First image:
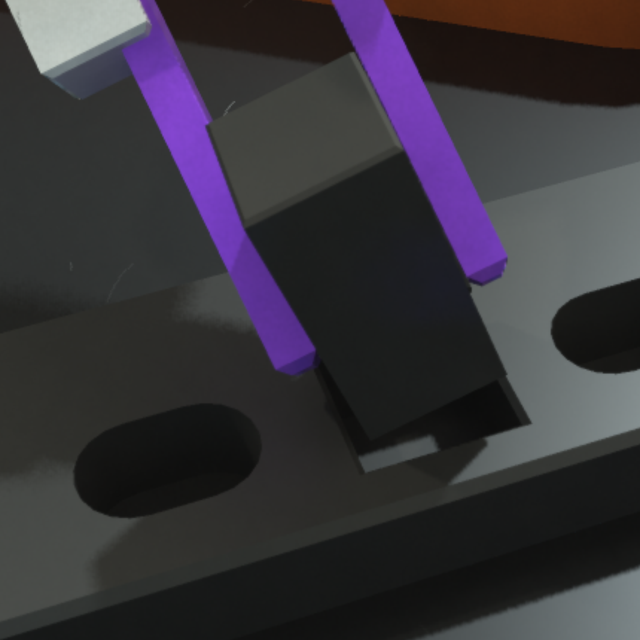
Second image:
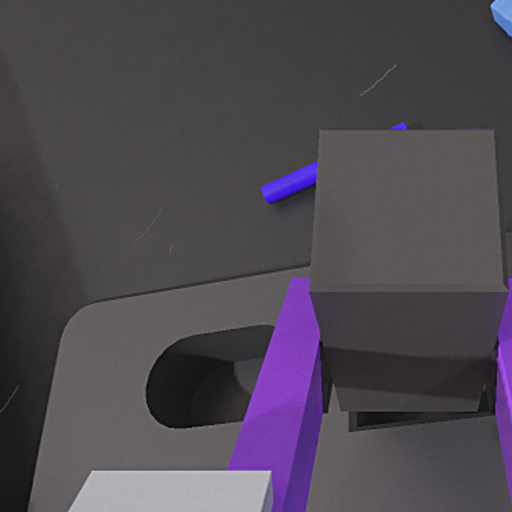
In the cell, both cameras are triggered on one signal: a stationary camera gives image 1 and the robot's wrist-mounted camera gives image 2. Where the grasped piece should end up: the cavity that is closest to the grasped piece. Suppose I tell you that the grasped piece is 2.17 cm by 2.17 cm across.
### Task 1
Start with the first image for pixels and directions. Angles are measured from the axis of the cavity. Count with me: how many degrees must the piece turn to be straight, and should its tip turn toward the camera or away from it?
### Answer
4 degrees, toward the camera.
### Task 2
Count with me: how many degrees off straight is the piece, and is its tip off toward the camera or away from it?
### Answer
4 degrees, away from the camera.
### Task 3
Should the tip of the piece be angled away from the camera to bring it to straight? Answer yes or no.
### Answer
no
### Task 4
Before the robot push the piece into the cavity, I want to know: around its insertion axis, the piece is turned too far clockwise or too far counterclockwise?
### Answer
Too far clockwise
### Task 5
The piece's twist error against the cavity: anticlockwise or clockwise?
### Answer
The twist error is clockwise.
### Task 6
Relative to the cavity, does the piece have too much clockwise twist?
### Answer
Yes.
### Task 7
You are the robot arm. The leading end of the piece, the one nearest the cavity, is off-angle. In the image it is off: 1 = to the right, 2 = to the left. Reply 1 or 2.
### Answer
1
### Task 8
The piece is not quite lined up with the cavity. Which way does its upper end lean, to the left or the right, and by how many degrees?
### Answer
To the left, 16°
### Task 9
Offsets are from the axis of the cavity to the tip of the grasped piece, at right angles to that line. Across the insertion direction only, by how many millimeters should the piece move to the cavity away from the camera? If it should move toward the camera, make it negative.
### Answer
-2 mm
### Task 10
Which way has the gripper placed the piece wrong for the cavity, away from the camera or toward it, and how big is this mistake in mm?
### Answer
Away from the camera, 2 mm.
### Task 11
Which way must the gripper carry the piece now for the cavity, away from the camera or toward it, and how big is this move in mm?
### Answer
Toward the camera, 2 mm.
